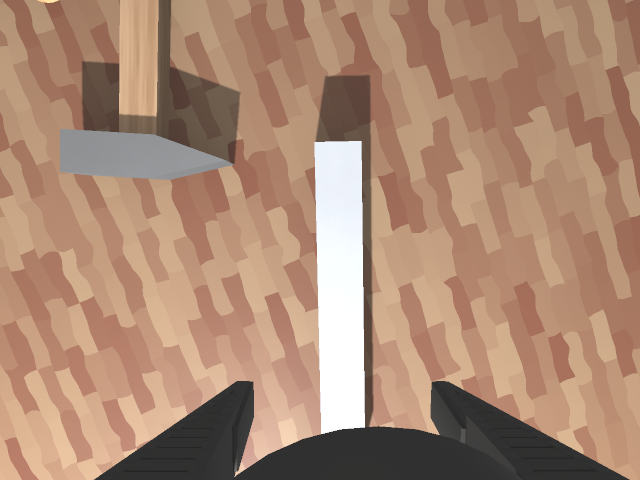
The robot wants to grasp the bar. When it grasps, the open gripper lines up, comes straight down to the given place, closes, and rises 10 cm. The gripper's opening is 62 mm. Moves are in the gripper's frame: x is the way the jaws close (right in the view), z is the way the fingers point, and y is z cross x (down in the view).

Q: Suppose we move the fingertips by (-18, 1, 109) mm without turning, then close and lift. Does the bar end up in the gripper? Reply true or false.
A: false
